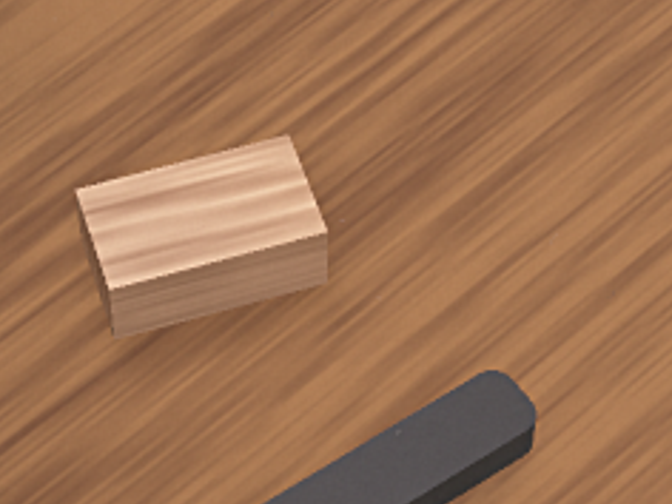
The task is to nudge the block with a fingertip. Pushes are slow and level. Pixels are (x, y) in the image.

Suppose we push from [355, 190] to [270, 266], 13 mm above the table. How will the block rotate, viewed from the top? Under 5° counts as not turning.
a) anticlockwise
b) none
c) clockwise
c
